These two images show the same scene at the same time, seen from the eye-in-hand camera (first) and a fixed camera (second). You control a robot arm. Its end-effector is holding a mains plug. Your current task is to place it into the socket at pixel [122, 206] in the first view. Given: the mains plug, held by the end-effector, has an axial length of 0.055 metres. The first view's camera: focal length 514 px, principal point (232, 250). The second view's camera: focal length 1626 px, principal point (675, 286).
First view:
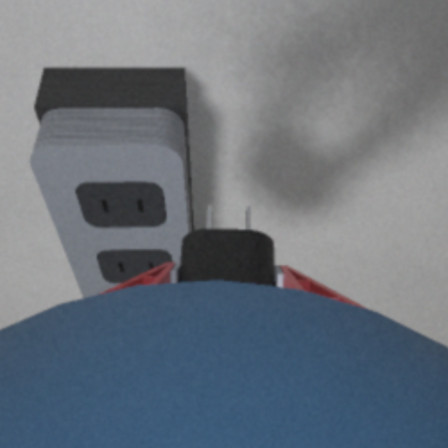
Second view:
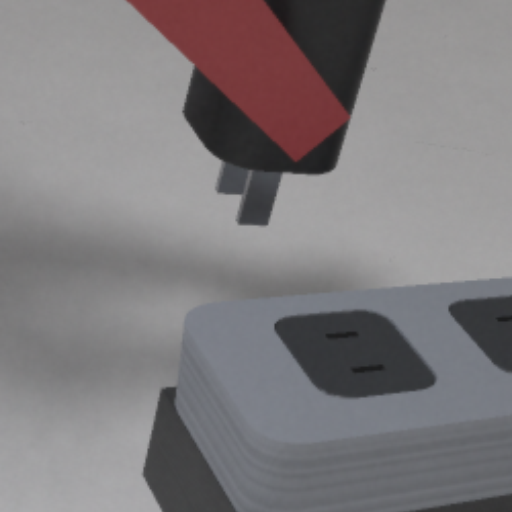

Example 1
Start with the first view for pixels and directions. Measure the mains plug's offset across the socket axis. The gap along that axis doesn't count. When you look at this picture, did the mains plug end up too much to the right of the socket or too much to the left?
right
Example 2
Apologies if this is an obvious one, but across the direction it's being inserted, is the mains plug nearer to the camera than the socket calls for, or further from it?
nearer
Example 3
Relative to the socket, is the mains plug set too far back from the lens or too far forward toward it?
Too far forward toward the lens, 14.7 mm.
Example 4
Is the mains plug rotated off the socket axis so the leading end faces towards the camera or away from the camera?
towards
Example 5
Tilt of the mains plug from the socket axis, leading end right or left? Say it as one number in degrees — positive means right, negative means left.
2
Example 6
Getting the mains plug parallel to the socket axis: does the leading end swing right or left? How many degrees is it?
left, 2 degrees
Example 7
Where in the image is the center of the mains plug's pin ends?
(229, 210)
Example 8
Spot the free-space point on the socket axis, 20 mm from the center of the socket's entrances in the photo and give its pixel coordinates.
(117, 249)
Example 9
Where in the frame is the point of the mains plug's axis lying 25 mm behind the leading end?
(227, 276)
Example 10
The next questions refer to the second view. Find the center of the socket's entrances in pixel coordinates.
(355, 351)
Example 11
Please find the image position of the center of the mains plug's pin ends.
(240, 208)
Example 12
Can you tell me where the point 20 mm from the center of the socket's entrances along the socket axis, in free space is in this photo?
(369, 261)
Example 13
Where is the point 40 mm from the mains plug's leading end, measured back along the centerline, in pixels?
(290, 29)
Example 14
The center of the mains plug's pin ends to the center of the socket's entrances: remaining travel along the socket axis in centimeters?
1.24 cm
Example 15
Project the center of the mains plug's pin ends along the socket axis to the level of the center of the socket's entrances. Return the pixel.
(234, 262)
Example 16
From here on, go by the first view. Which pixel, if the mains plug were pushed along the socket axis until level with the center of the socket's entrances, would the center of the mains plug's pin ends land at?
(228, 183)
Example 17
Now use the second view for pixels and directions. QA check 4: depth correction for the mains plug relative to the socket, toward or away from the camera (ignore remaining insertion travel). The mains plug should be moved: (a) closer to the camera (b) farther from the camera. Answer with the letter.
a
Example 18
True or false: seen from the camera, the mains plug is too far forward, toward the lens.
False
